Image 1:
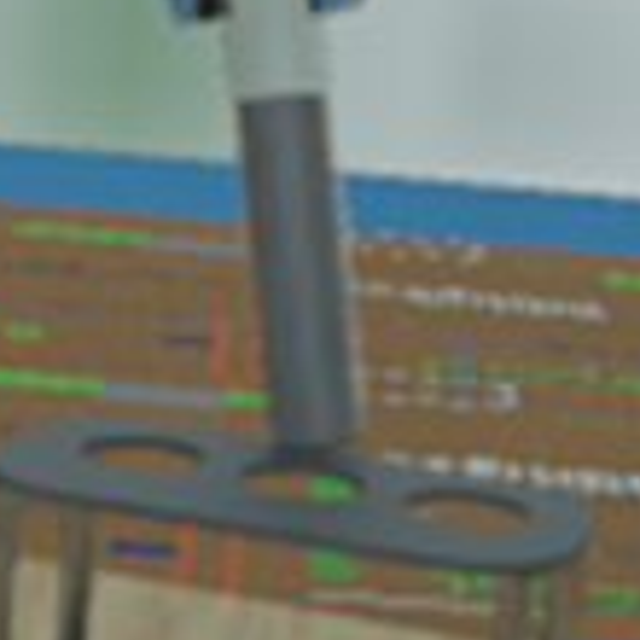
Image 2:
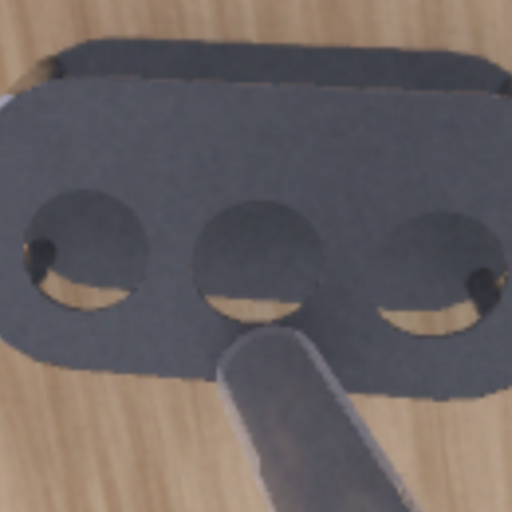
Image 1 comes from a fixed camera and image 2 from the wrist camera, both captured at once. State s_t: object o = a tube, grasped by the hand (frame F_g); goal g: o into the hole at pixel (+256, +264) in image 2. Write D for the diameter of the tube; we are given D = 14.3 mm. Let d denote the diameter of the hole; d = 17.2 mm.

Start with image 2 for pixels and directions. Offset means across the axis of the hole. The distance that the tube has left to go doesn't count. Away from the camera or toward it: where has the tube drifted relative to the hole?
Away from it

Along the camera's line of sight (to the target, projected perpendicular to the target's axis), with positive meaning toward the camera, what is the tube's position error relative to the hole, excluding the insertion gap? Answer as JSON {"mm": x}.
{"mm": -14.9}

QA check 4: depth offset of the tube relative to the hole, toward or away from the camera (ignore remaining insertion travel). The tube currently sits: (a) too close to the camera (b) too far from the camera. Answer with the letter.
b

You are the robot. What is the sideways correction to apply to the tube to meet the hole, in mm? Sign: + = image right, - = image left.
-1.4 mm

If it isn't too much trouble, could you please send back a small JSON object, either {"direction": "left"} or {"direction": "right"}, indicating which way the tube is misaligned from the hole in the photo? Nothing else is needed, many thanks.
{"direction": "right"}

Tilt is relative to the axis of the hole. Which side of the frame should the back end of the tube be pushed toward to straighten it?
Left

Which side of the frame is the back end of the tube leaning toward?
Right

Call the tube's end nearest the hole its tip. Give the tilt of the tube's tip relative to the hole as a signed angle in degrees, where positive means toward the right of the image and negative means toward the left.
-11°
